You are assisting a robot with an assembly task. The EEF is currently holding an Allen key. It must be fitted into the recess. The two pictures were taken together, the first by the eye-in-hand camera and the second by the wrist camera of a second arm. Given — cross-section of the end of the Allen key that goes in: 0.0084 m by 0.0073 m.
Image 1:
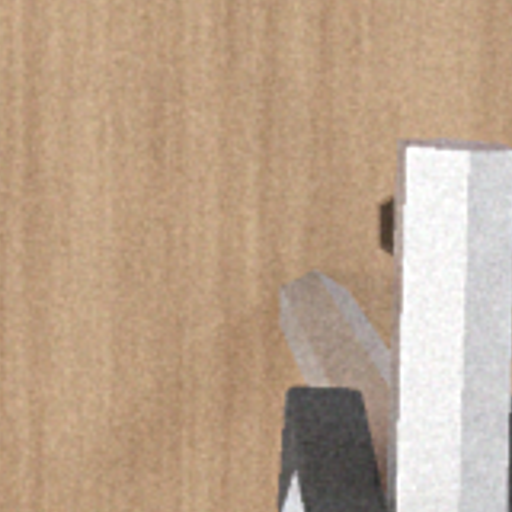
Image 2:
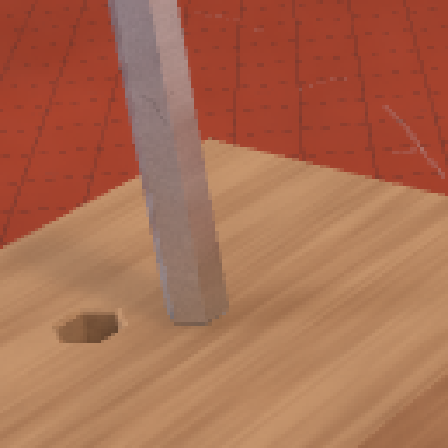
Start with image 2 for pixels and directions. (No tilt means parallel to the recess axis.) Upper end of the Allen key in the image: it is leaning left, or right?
left
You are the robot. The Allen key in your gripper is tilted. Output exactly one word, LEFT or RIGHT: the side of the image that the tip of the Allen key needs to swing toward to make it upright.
LEFT
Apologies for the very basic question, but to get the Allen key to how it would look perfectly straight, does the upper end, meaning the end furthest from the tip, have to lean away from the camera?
No
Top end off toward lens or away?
away
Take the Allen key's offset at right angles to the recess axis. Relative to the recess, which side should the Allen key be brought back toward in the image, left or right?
Left
